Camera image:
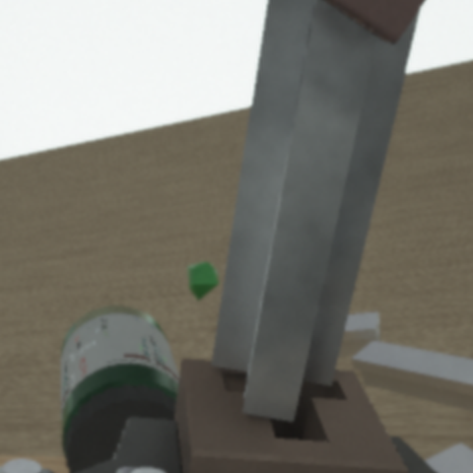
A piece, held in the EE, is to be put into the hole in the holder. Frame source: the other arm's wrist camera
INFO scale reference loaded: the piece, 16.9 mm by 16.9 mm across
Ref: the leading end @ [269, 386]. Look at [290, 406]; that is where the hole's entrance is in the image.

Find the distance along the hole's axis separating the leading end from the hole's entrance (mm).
2.5
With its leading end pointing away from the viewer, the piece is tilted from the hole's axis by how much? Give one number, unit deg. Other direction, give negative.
1
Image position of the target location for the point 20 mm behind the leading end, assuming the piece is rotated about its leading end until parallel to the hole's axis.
[295, 245]
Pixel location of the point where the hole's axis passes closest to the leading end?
[293, 390]
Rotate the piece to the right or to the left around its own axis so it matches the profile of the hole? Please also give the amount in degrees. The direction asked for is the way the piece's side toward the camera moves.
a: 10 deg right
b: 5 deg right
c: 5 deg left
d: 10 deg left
a
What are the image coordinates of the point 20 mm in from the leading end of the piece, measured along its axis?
[297, 246]
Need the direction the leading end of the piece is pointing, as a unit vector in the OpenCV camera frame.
[-0.09, 0.88, 0.46]
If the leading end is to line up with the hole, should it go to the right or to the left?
right
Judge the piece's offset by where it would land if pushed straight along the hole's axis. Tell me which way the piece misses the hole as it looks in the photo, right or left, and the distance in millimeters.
Left, 3.2 millimeters
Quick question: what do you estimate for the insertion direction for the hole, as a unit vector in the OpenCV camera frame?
[-0.08, 0.89, 0.44]
